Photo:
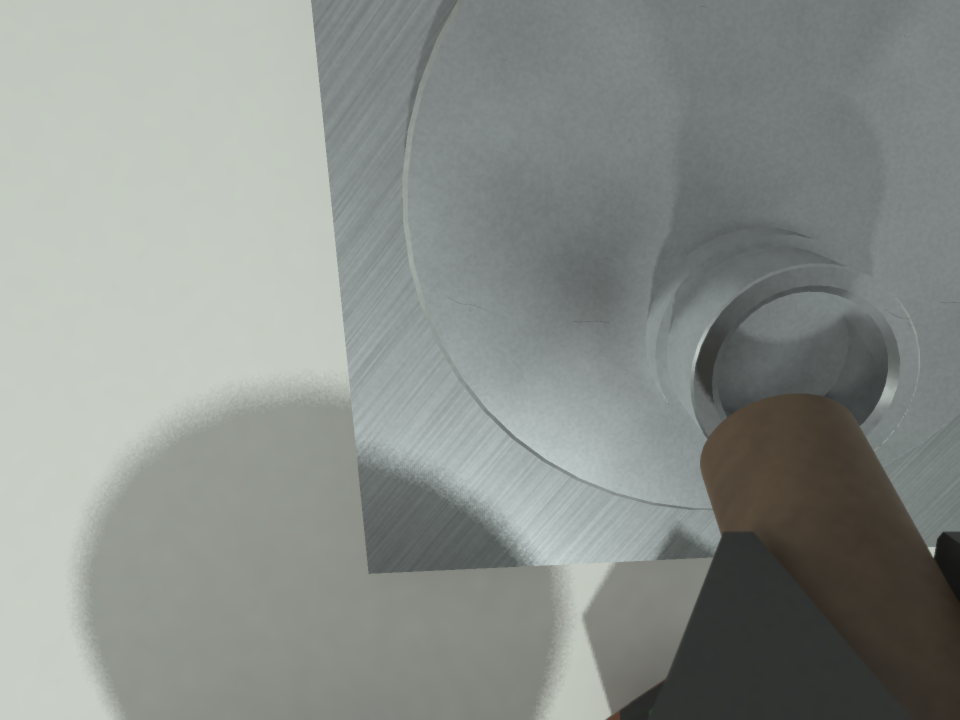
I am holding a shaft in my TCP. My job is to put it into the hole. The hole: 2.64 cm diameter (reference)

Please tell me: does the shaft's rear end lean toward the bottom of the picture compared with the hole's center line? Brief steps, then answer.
Tip at (779, 453)
30 mm back along its center line: (859, 639)
If it were straight, that would be at (877, 562)
The difference has a component of 88.3 px toward the bottom of the picture
At about 8.08 px/mm, that's 88.3 / 8.08 = 10.9 mm
Its rear end leans asin(10.9 / 30) = 21° that way, so its tip points toward the top of the picture
Final answer: yes

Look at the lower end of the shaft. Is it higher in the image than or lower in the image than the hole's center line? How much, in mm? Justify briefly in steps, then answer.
Tip at (779, 453), hole at (805, 377)
Gap along the axis ≈ 13.8 mm
Pushed straight in, it lands at (748, 418)
Its miss has a component of 42.0 px toward the bottom of the picture
Scale that way ≈ 6.12 px/mm
Offset = 42.0 / 6.12 = 6.9 mm
Final answer: lower, 6.9 mm

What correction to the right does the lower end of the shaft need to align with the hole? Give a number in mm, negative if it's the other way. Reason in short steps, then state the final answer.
Tip at (779, 453), hole at (805, 377)
Gap along the axis ≈ 13.8 mm
Pushed straight in, it lands at (748, 418)
Its miss has a component of 52.7 px to the left
Scale that way ≈ 6.43 px/mm
Offset = 52.7 / 6.43 = 8.2 mm
Final answer: +8.2
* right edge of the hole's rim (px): (891, 377)
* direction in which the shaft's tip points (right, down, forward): [-0.02, -0.61, 0.79]
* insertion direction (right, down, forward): [0.00, -0.28, 0.96]
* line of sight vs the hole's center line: 28°
